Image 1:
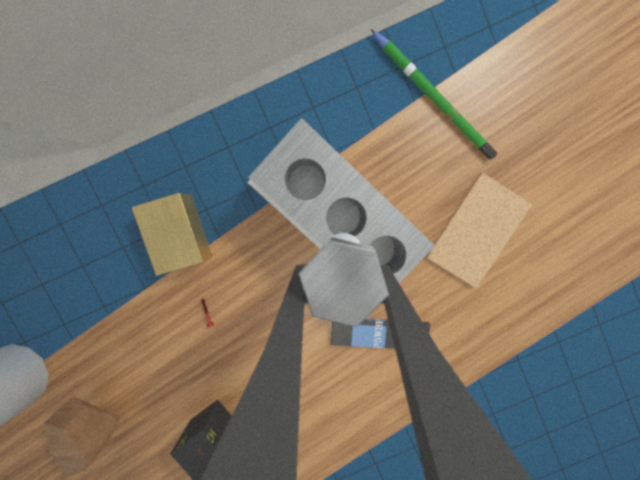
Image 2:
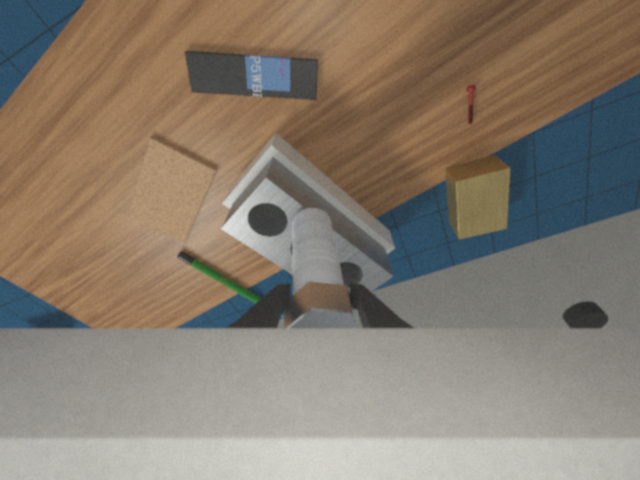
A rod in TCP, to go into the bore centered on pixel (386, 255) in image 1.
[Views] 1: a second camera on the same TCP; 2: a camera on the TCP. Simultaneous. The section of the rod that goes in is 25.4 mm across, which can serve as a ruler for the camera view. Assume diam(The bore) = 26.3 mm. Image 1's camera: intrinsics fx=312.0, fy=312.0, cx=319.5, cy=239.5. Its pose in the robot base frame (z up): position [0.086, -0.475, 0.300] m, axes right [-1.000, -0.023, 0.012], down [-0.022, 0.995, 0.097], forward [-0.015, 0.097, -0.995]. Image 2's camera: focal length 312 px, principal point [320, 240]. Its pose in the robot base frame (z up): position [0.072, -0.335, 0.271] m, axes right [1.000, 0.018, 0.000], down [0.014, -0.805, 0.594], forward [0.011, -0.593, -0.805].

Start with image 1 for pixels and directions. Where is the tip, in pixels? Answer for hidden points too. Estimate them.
[342, 252]
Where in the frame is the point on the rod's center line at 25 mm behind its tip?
[342, 259]
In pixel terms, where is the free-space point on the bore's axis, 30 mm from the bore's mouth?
[398, 263]
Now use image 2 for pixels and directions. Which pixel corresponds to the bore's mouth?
[267, 220]
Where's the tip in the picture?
[311, 224]
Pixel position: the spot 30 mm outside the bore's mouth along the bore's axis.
[260, 248]
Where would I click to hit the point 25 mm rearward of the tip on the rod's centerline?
[314, 248]
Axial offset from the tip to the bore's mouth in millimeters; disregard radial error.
2 mm
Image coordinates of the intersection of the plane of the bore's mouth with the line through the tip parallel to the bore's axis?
[311, 223]
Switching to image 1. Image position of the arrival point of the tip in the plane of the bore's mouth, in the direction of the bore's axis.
[342, 252]
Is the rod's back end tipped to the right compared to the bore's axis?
No
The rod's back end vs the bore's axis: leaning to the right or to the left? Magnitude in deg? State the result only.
5° left
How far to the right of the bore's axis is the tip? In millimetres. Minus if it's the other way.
-29
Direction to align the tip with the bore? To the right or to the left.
Right
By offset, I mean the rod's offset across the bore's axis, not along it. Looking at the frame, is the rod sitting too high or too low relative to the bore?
Too high
